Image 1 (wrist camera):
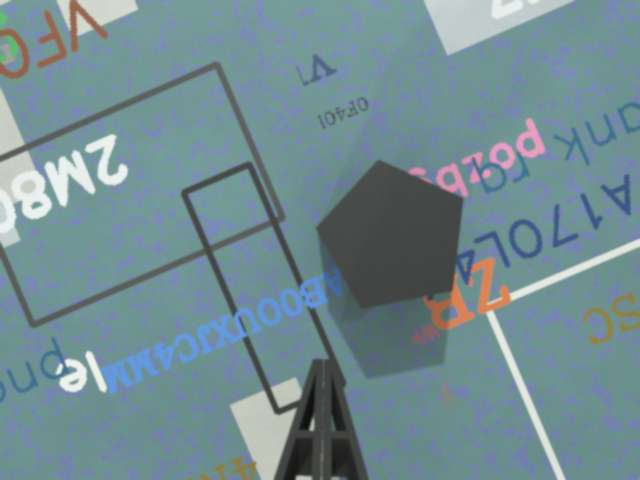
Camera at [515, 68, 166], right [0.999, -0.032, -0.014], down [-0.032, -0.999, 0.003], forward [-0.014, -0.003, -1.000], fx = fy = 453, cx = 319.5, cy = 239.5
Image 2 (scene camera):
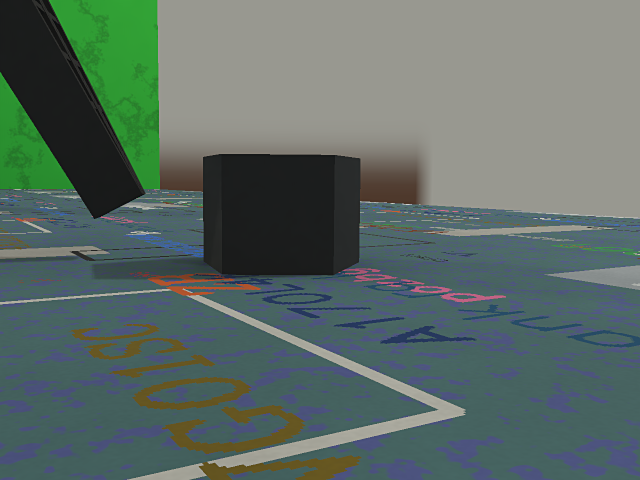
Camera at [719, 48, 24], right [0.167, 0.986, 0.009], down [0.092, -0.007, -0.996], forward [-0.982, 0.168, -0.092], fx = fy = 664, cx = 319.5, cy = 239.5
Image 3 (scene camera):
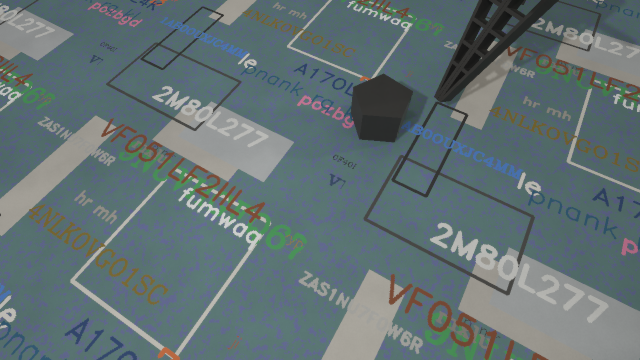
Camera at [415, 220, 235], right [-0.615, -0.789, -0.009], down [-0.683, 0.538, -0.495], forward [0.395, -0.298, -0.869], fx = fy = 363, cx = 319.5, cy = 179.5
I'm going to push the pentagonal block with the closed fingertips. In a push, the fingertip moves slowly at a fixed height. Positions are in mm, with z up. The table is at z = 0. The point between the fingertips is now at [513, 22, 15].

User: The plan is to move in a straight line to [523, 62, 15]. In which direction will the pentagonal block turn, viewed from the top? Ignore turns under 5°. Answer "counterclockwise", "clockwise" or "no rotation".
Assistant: clockwise
